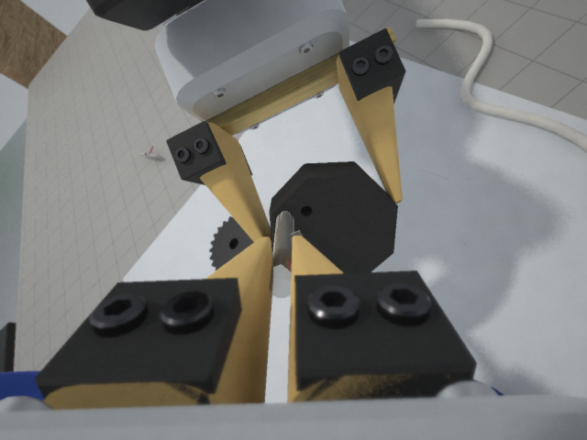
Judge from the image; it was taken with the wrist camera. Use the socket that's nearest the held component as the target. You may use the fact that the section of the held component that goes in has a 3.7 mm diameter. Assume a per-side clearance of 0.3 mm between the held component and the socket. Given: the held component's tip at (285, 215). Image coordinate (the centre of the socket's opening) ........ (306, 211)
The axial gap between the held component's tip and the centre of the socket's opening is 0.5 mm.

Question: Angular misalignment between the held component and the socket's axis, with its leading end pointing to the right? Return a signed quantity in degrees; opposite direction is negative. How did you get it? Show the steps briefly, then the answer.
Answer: Leading end at (285, 215)
30 mm back along its center line: (283, 255)
If it were straight, that would be at (283, 255)
The difference has a component of 0.0 px to the right
At about 3.55 px/mm, that's 0.0 / 3.55 = 0.0 mm
Its tail end leans asin(0.0 / 30) = 0° that way
Final answer: 0
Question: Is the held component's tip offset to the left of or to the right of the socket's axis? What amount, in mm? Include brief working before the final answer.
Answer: Leading end at (285, 215), socket at (306, 211)
Gap along the axis ≈ 0.5 mm
Pushed straight in, it lands at (285, 214)
Its miss has a component of 21.1 px to the left
Scale that way ≈ 2.72 px/mm
Offset = 21.1 / 2.72 = 7.8 mm
Final answer: Left, 7.8 mm
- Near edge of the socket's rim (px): (306, 206)
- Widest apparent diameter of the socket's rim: 12 px
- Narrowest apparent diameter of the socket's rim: 11 px
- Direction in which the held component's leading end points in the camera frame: [0.00, -0.40, 0.92]
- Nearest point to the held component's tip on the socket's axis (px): (306, 211)
